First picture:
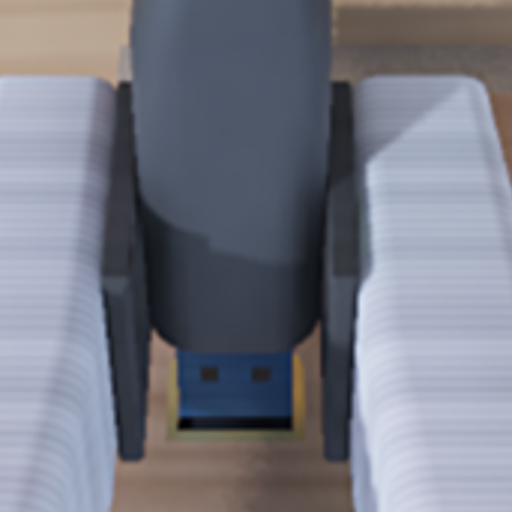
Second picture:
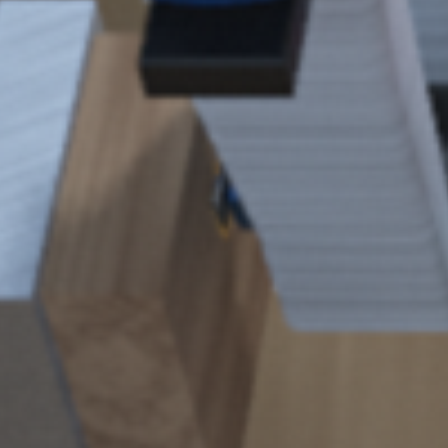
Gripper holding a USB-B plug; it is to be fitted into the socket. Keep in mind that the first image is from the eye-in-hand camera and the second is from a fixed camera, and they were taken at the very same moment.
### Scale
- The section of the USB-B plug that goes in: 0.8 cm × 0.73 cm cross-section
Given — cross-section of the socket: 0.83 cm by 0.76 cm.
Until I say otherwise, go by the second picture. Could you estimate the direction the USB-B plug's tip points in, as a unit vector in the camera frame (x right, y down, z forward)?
[-0.99, 0.01, 0.13]
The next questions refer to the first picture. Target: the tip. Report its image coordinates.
(236, 370)
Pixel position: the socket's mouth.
(236, 381)
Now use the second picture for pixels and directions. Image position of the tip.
(238, 191)
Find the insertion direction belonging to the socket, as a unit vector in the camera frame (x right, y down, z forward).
[-0.99, 0.00, 0.13]
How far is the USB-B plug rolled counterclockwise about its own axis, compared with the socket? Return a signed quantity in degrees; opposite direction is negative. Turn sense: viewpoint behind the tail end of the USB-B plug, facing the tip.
0
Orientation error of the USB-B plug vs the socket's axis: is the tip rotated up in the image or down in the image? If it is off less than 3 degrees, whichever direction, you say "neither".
neither
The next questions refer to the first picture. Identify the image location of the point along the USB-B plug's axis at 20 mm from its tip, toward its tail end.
(234, 202)
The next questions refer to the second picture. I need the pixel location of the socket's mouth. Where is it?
(224, 191)
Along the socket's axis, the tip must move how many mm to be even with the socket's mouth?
2 mm
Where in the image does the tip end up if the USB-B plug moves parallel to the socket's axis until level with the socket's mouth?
(224, 191)
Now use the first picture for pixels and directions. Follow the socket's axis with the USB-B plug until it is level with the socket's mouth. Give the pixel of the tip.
(236, 382)
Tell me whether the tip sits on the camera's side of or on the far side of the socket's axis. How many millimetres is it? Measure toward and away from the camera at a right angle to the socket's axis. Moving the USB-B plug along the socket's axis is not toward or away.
0 mm
